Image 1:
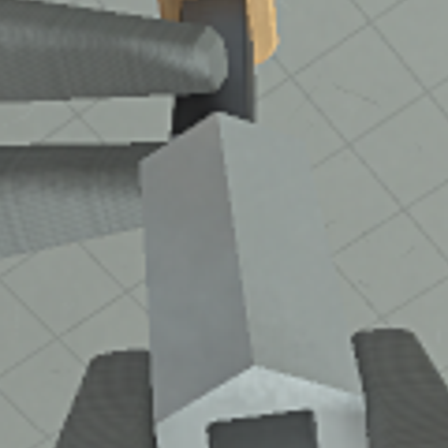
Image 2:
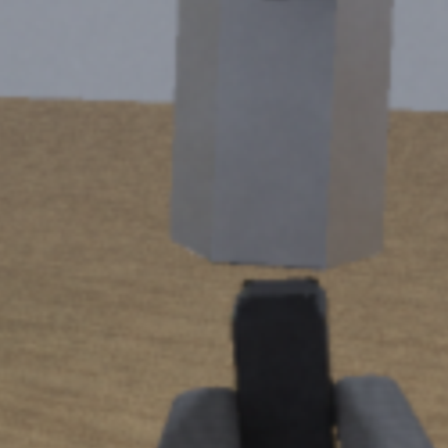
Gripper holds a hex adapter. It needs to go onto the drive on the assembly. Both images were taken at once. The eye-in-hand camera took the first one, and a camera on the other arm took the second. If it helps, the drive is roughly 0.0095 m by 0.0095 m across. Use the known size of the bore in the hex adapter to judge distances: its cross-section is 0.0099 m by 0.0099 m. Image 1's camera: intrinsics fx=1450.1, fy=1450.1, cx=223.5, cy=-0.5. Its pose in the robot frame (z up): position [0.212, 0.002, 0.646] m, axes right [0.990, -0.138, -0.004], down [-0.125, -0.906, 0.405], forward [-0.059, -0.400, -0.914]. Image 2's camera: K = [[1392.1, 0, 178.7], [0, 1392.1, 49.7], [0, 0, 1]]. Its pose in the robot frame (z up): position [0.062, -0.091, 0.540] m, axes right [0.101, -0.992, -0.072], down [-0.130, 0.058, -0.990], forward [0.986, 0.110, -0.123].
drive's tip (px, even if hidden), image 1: (214, 174)
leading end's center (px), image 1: (226, 187)
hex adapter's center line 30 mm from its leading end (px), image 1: (252, 372)
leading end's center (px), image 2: (274, 248)
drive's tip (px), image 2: (278, 286)
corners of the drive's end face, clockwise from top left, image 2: (242, 277), (316, 274), (316, 296), (237, 300)
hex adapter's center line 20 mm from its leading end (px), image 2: (282, 52)
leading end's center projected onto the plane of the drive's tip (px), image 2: (277, 282)
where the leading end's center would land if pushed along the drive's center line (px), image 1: (226, 171)

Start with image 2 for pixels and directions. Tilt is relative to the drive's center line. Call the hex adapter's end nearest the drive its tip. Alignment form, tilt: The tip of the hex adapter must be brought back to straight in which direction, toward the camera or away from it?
The tip must be brought back 4° away from the camera.

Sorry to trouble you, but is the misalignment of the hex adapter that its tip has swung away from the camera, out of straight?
No

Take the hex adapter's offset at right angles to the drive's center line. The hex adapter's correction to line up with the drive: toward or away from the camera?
Toward

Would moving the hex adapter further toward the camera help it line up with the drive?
Yes

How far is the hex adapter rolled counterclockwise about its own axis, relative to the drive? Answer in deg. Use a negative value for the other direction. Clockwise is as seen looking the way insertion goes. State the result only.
-2

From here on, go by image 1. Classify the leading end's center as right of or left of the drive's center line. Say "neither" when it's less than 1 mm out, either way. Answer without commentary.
right
